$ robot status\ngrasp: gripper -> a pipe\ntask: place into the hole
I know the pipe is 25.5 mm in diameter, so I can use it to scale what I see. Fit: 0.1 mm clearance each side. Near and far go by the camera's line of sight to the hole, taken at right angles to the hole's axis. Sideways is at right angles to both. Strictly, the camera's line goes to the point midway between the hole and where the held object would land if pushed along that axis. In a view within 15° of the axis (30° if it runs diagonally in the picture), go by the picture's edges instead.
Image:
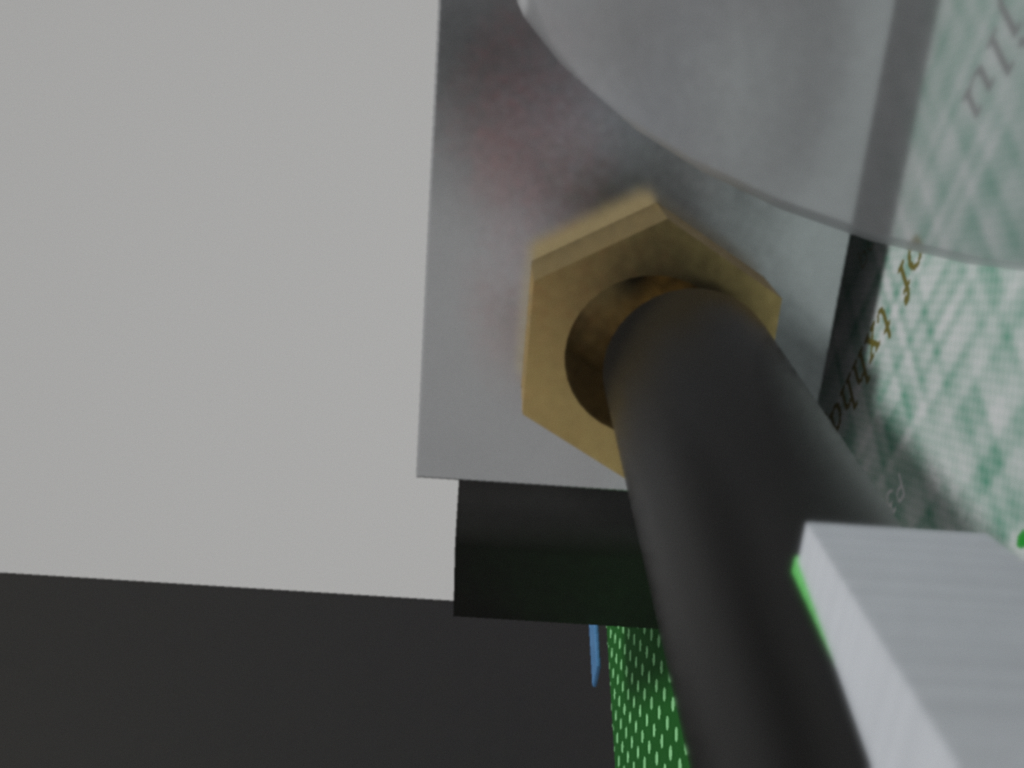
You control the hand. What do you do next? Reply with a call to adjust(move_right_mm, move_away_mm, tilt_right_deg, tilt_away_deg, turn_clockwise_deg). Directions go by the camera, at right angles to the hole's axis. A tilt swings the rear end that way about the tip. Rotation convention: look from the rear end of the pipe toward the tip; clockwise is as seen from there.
adjust(-4.6, -2.9, 0, -1, 0)

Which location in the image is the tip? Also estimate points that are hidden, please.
(688, 370)

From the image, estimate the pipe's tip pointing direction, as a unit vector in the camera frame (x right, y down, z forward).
[0.00, -0.38, 0.92]

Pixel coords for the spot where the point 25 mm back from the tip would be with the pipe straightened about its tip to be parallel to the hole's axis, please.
(720, 439)

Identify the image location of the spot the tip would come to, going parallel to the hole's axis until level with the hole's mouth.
(684, 362)
